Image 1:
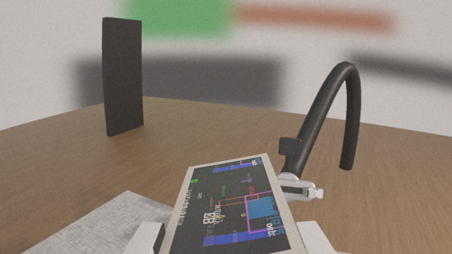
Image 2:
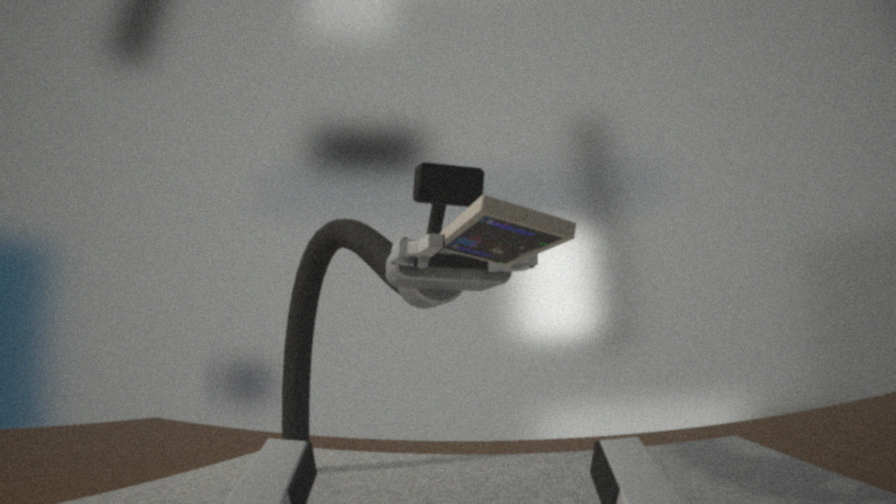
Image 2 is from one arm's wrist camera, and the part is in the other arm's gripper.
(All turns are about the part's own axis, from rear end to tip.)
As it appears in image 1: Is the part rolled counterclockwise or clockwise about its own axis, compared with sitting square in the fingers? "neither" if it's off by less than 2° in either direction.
Counterclockwise
